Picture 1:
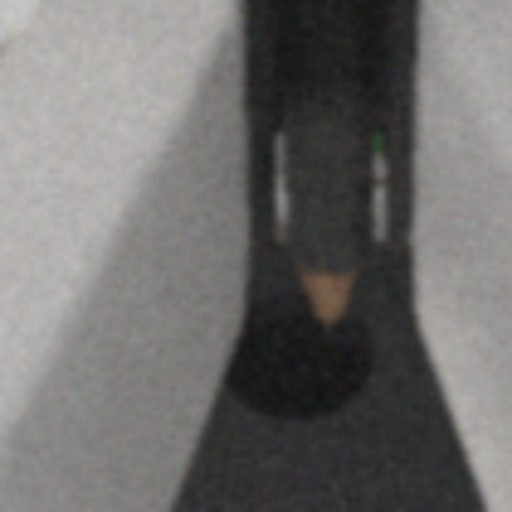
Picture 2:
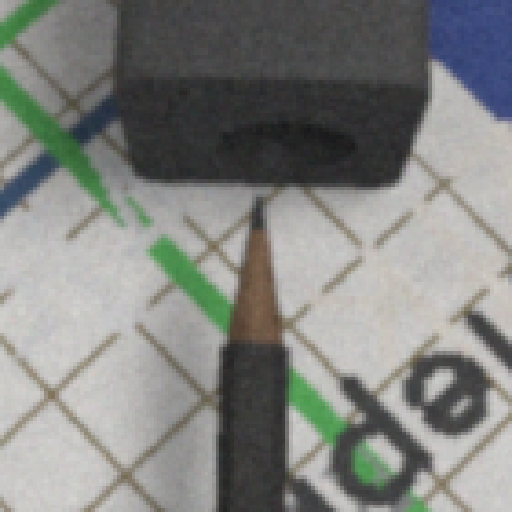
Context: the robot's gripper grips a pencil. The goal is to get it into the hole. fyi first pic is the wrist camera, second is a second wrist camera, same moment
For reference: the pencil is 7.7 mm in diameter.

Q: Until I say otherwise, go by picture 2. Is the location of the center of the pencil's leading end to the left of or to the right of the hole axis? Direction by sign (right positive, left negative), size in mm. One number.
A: -3
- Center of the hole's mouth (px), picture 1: (296, 354)
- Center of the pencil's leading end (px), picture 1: (329, 331)
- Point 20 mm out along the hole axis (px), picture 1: (294, 255)
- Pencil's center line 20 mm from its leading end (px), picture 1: (330, 225)
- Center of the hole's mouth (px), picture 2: (289, 146)
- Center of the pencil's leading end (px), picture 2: (259, 196)
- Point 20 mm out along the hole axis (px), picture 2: (284, 319)
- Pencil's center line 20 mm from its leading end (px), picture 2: (254, 374)
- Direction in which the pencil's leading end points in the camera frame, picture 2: [0.01, -0.99, 0.10]
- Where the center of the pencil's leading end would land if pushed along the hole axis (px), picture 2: (260, 144)
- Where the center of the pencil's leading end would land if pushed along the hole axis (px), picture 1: (329, 359)
